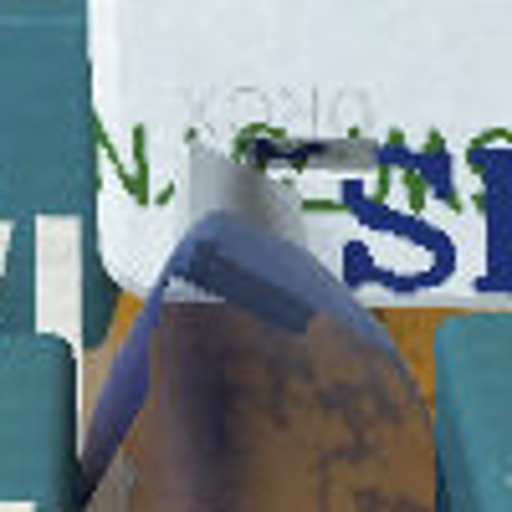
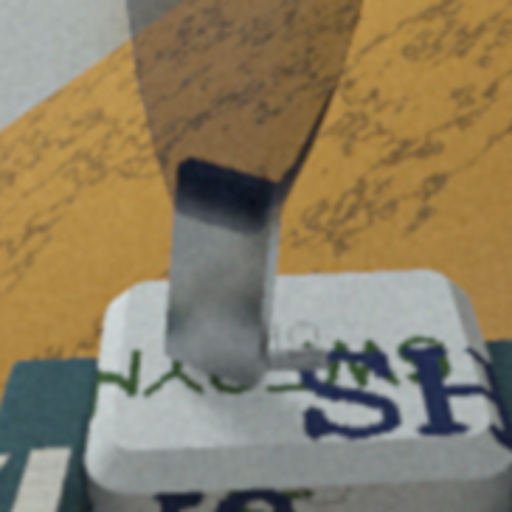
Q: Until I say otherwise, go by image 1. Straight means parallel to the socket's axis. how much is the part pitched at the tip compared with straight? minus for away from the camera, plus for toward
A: -5°
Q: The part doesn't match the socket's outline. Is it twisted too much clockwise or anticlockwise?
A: clockwise
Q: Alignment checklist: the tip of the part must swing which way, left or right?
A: right
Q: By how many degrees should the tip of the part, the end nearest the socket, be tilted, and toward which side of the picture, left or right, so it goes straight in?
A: 6° to the right
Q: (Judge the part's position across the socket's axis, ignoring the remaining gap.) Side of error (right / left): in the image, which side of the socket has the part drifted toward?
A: Left
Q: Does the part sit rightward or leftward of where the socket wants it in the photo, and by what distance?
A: Leftward, 4.6 mm
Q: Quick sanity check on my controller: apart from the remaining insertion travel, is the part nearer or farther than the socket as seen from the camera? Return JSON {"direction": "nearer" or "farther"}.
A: {"direction": "farther"}
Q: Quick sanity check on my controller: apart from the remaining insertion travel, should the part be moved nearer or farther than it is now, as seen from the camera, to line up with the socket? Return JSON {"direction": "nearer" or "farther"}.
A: {"direction": "nearer"}
